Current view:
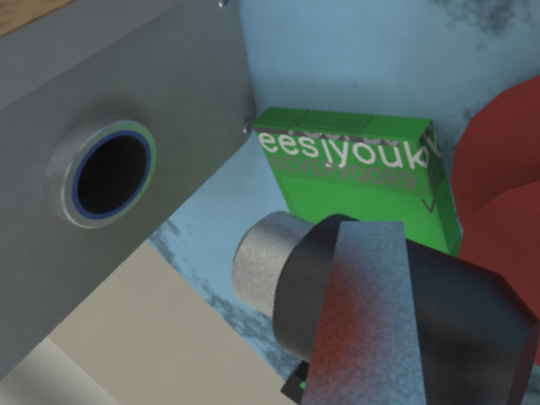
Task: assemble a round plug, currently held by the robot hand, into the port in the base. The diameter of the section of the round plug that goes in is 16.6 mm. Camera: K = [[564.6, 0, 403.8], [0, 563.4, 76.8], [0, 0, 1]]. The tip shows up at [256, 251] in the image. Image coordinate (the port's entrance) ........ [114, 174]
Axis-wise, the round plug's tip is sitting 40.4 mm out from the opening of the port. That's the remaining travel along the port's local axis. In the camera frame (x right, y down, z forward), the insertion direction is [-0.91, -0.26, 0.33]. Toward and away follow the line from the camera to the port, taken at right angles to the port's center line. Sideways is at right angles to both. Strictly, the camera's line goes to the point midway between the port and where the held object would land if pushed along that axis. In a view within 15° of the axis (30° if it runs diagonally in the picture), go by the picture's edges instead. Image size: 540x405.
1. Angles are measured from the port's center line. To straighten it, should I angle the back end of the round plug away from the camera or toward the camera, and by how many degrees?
Away from the camera, 8 degrees
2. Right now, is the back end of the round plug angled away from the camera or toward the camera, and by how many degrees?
Toward the camera, 8 degrees
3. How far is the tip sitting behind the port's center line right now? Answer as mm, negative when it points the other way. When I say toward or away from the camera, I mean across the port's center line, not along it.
-4.6
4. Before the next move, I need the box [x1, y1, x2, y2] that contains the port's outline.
[77, 135, 146, 214]
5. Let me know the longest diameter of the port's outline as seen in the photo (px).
88 px
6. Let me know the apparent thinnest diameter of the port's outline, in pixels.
57 px
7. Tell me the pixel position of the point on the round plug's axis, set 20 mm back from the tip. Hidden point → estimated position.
[348, 294]
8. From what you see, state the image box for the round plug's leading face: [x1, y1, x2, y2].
[232, 220, 278, 283]
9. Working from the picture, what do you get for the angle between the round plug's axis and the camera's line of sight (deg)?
55°
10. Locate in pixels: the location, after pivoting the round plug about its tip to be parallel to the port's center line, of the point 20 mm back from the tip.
[354, 294]
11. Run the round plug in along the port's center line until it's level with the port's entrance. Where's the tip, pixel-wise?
[92, 180]
